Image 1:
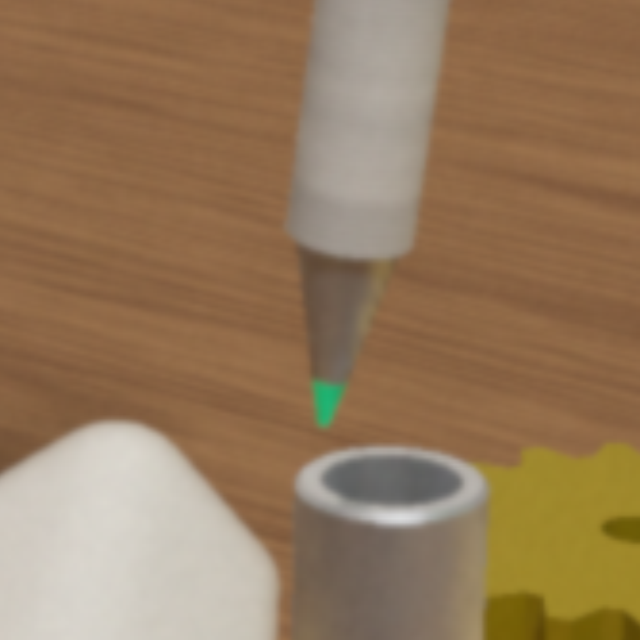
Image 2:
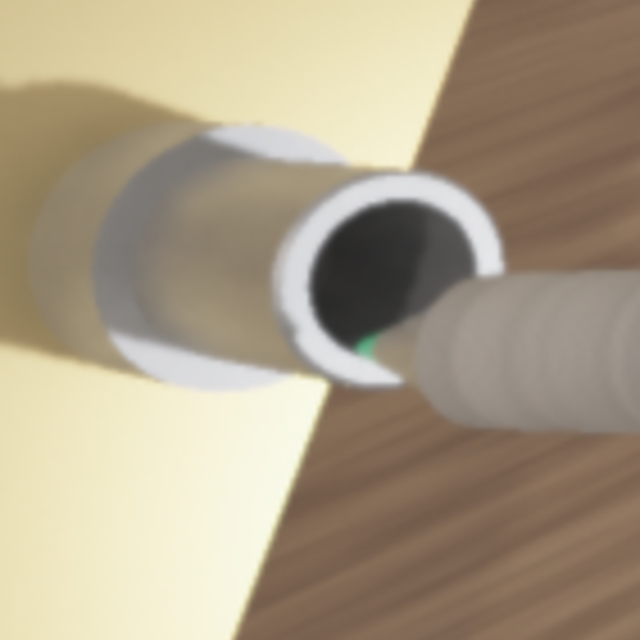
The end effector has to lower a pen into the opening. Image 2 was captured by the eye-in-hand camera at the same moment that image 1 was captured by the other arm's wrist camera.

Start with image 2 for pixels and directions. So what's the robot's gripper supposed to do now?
Tilt the pen's tail end 5° down in the image and 4° closer to the camera, pivoting on its leading end. Shift the pen 4.0 mm up in the image and 2.0 mm farther from the camera. Then guide it straight in.
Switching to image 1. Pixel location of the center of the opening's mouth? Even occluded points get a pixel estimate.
x=392, y=479
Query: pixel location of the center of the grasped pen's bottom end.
x=323, y=424
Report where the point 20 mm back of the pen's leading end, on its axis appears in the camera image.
x=365, y=123
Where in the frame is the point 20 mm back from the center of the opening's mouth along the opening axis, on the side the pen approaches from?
x=402, y=177
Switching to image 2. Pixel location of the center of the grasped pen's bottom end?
x=364, y=349
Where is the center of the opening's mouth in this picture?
x=394, y=279
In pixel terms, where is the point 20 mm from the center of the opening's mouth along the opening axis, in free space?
x=561, y=301
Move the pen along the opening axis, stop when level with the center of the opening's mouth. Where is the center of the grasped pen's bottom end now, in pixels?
x=337, y=344
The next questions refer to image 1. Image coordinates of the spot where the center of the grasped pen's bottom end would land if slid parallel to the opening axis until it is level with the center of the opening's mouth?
x=322, y=476
